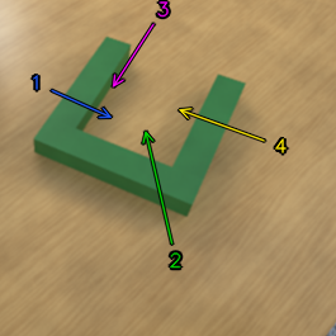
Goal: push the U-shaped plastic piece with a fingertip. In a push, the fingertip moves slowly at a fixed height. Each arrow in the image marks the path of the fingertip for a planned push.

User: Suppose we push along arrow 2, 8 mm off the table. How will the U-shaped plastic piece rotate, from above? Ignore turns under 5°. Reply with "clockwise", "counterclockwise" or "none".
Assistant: counterclockwise
